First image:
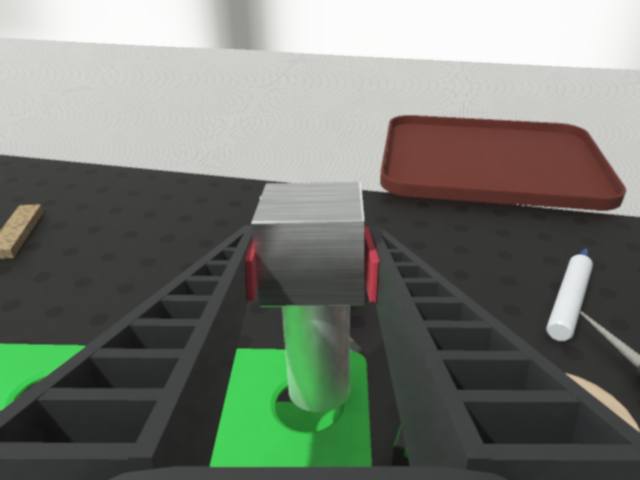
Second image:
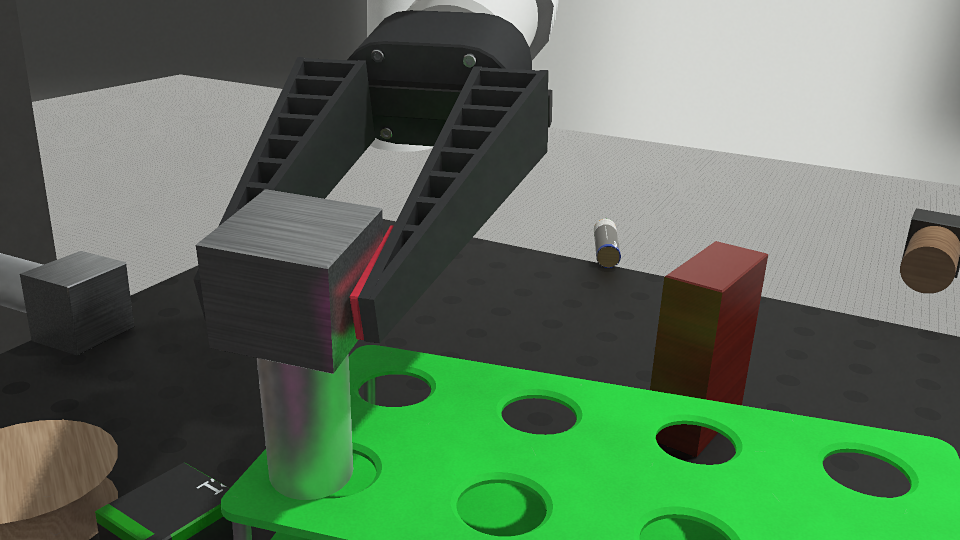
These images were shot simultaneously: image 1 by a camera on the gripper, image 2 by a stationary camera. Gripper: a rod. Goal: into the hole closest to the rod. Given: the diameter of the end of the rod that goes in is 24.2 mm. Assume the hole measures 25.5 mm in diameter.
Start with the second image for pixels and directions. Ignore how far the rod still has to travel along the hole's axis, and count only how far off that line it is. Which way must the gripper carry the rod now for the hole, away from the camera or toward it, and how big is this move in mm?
Away from the camera, 2.4 mm.

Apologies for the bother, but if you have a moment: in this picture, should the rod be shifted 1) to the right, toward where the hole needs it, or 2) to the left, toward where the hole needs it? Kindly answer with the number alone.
1

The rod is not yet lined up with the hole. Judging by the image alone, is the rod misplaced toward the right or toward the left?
Toward the left

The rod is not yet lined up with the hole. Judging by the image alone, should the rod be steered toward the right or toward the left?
Toward the right

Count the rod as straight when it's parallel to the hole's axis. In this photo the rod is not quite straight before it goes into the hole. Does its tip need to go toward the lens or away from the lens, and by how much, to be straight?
Toward the lens, 7°

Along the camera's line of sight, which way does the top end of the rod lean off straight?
Toward the camera

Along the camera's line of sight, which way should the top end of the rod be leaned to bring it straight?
Away from the camera
